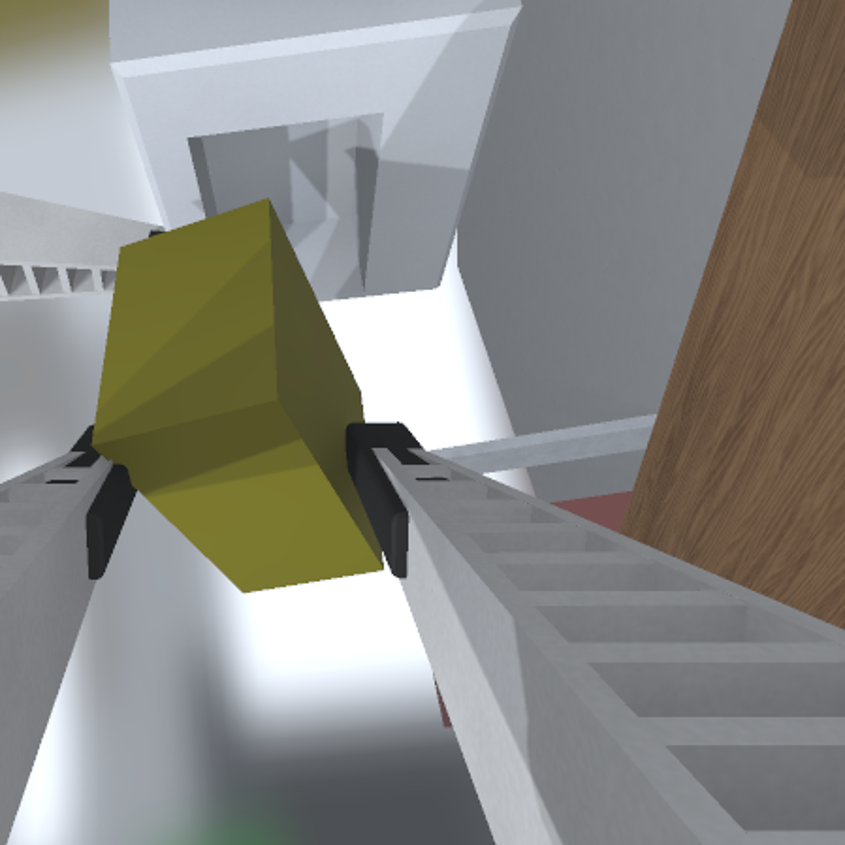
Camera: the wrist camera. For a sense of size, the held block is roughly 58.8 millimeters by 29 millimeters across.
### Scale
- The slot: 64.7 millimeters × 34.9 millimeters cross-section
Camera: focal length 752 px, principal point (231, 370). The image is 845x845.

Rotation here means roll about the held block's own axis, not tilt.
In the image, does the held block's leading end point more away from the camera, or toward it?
away

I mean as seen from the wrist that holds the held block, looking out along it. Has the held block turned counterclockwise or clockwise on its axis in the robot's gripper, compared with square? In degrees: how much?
22 degrees counterclockwise
